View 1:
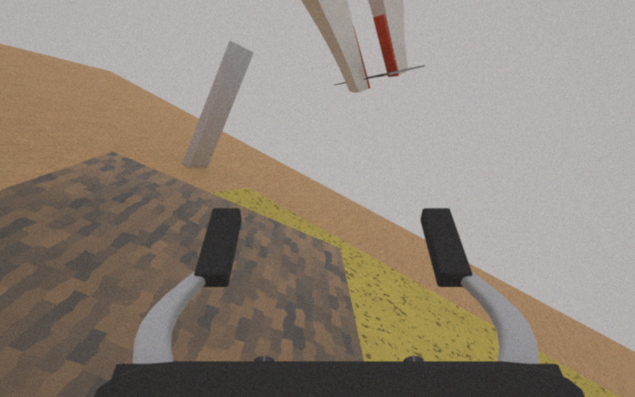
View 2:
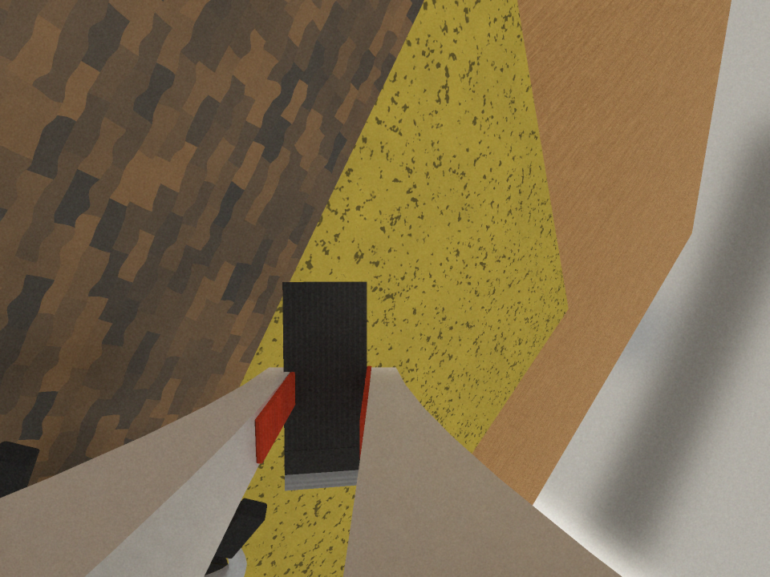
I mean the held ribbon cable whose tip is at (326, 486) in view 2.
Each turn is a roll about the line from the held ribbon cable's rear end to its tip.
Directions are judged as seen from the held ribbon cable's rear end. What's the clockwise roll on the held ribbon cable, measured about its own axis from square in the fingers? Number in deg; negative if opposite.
-7.9

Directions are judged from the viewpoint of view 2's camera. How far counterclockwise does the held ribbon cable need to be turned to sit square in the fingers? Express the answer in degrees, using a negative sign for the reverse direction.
-7.9

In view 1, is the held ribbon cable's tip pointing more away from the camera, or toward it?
toward
